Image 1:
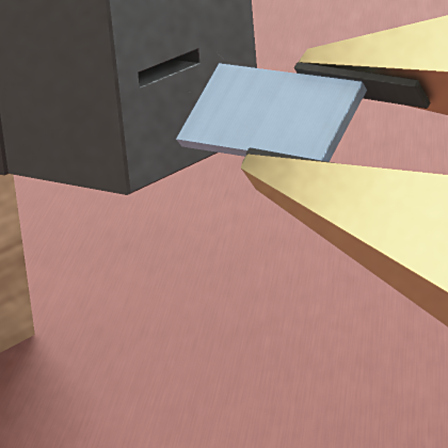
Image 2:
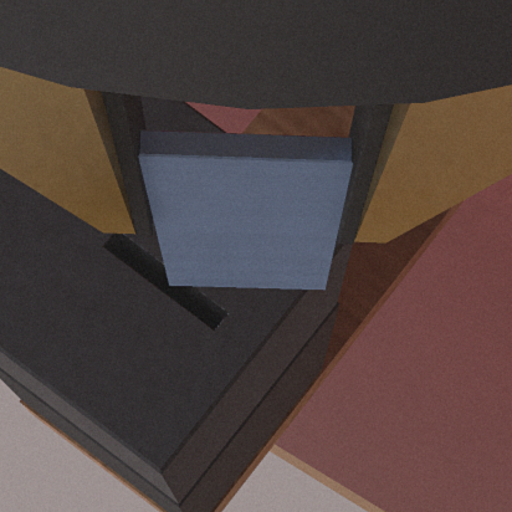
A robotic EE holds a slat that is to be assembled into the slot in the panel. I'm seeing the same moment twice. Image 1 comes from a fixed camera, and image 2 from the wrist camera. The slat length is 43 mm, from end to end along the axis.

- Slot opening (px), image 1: (169, 67)

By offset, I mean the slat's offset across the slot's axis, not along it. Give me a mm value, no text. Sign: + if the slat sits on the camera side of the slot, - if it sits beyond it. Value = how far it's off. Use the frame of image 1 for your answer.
14

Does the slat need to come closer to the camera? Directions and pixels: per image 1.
No.
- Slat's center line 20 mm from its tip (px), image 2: (247, 226)
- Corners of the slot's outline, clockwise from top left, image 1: (138, 72), (198, 48), (199, 63), (139, 87)
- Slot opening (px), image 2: (165, 279)
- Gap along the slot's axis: 22 mm
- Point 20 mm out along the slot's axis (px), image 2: (154, 235)

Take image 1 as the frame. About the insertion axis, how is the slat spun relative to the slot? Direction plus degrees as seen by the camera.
CCW 36°

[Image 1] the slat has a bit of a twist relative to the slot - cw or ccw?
ccw
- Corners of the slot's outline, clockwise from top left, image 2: (117, 229), (228, 312), (214, 329), (103, 246)
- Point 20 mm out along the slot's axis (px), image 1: (231, 76)
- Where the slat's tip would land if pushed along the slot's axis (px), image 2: (248, 321)
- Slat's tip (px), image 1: (200, 104)
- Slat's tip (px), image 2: (247, 278)
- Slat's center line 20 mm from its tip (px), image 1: (265, 114)
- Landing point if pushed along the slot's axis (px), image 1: (130, 94)

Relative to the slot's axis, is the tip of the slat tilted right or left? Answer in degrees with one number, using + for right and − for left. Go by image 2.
0
